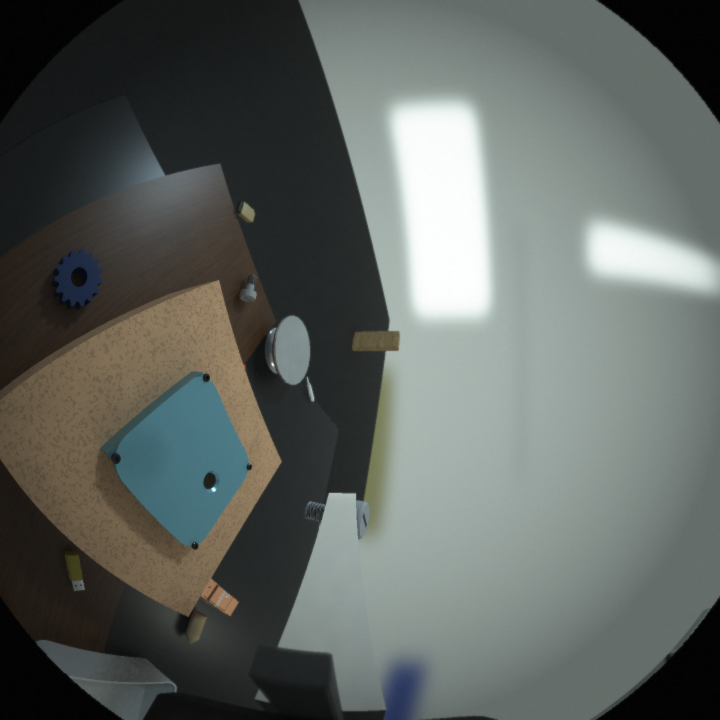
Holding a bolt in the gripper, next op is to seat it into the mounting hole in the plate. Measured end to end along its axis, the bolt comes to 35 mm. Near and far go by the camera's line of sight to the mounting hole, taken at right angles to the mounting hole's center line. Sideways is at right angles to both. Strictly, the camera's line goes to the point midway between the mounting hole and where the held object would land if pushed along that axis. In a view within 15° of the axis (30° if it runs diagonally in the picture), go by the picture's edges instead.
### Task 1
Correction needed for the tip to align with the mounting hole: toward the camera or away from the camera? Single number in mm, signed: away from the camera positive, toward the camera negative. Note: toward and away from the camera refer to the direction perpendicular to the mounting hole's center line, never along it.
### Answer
-0.3

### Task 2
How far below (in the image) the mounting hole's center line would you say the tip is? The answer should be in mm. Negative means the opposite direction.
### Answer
-0.6

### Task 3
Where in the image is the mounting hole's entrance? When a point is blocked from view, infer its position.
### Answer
(211, 481)

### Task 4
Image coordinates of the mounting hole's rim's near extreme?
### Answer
(205, 479)

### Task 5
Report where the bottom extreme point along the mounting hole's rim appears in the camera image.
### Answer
(209, 489)

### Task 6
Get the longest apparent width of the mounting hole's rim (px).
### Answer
17 px

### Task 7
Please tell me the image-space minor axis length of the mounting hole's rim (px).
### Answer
12 px

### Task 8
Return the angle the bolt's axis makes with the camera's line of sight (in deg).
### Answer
66°

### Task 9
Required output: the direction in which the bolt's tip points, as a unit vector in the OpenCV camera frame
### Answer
[-0.96, 0.00, 0.28]

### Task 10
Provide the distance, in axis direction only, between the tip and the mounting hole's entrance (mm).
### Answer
83.0 mm

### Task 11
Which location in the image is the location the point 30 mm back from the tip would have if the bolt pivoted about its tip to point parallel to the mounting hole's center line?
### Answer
(356, 519)

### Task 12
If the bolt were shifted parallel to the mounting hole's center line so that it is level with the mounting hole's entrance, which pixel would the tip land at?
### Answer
(211, 481)
